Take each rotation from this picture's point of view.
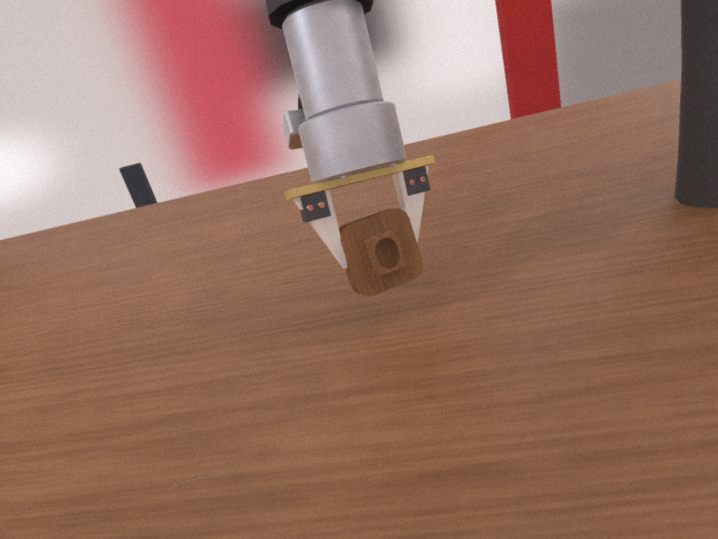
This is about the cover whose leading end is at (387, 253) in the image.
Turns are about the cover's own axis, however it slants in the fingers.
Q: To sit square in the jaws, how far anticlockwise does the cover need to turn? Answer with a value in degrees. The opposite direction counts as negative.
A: -4.7
